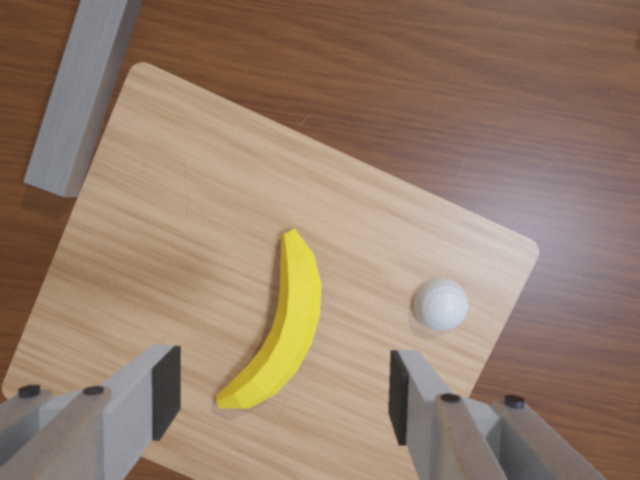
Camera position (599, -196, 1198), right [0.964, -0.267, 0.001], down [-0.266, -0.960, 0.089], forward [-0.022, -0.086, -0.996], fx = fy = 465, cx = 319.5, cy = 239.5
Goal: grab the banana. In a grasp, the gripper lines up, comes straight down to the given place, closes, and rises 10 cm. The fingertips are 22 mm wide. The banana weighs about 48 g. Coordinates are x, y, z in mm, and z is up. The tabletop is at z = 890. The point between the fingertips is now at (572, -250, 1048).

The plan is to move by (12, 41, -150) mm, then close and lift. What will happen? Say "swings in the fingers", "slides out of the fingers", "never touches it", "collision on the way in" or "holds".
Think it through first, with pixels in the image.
Open fingertips: (249, 223) and (356, 225)
Their height above the table: 7 mm
Way in: clear.
The fingers overlap it by 5 mm from their tips.
They meet a corner or a slope.
That's too steep for friction to hold.
Answer: slides out of the fingers
